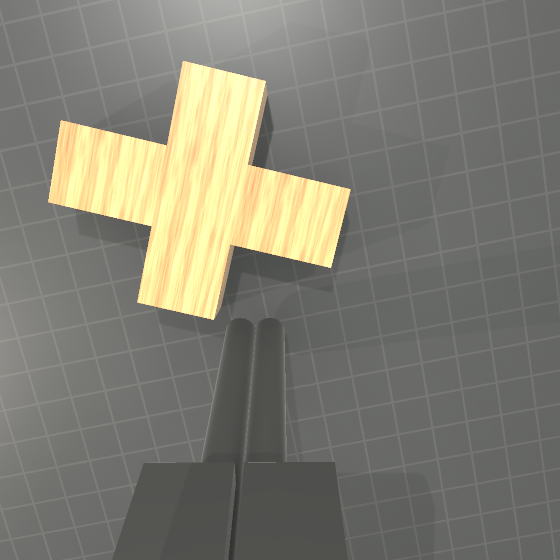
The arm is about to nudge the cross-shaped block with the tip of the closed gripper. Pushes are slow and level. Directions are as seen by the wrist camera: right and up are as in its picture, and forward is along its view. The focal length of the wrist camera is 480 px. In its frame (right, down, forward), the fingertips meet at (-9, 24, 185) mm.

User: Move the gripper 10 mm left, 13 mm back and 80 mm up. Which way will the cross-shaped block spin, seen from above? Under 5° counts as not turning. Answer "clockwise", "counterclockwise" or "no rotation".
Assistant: counterclockwise
